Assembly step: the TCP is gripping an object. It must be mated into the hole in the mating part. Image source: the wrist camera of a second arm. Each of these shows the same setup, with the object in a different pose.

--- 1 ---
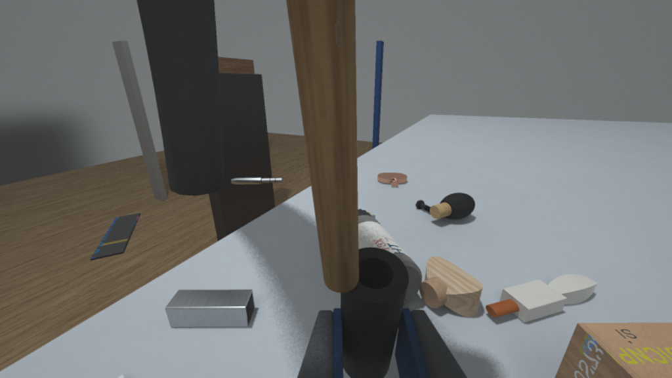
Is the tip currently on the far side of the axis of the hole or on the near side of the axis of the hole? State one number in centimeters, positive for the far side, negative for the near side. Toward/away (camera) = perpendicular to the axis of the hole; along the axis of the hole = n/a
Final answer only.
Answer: -0.3
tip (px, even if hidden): (341, 279)

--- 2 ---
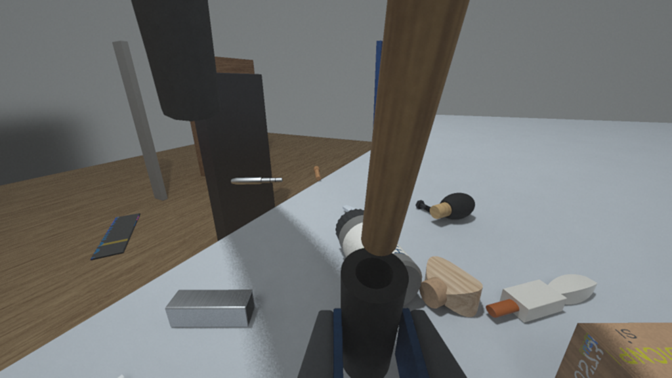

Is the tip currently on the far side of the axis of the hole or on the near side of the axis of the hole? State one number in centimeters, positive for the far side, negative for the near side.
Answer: +0.2
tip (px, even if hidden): (378, 242)

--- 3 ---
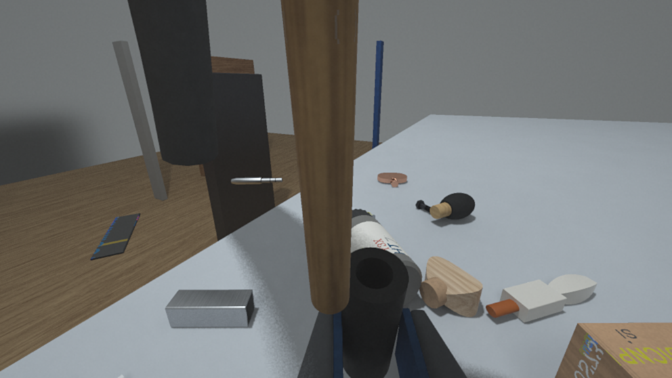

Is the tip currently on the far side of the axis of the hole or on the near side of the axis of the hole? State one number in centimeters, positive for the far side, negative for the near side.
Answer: -0.8
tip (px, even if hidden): (330, 298)

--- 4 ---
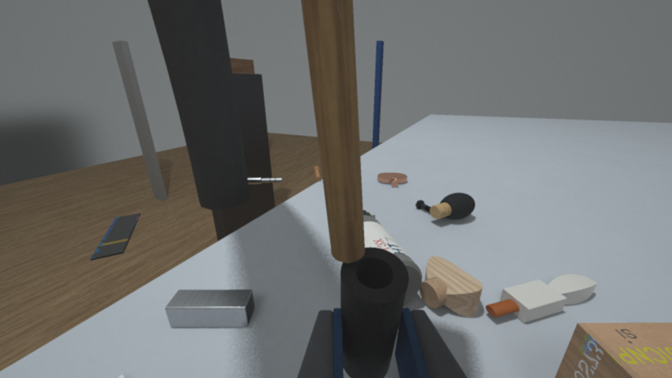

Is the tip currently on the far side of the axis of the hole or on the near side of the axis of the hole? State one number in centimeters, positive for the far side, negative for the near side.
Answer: +0.2
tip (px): (348, 253)

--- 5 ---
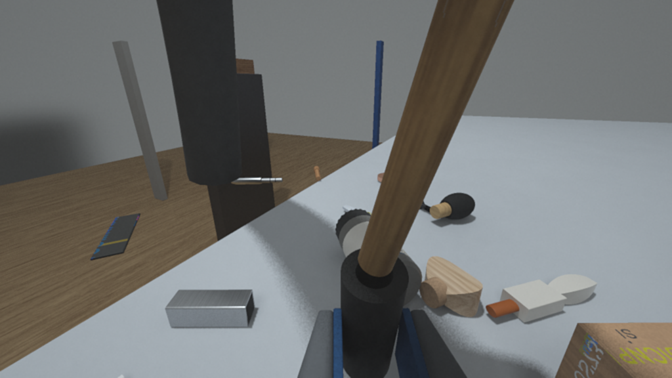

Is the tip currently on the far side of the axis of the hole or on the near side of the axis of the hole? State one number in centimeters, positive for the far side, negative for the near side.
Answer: 0.0
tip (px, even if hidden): (374, 263)

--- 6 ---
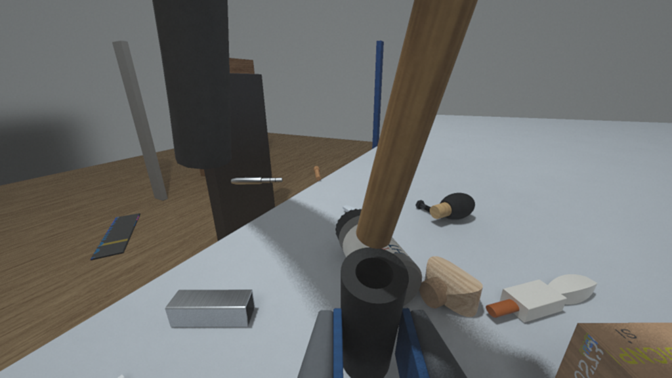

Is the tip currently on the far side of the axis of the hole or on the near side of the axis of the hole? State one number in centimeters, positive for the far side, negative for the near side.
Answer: +0.3
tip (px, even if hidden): (372, 238)

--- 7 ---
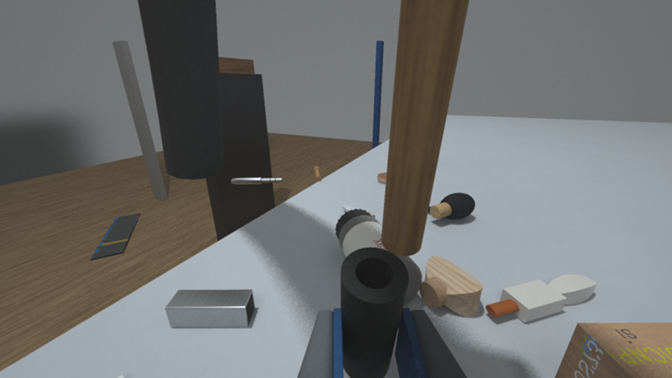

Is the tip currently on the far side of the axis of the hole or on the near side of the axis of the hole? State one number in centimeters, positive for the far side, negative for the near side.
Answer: -0.1
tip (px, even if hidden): (400, 244)

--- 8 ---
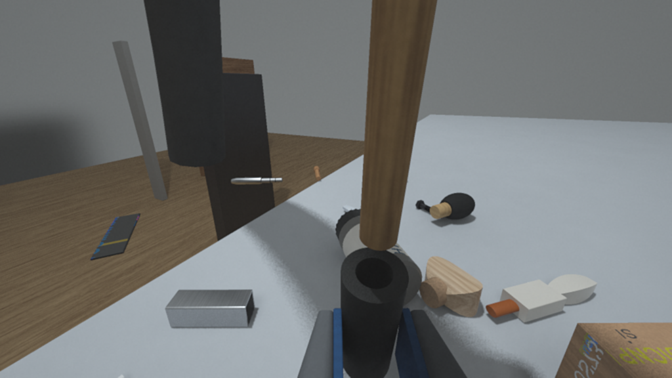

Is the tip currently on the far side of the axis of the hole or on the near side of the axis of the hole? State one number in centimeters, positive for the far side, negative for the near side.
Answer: 0.0
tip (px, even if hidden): (377, 239)
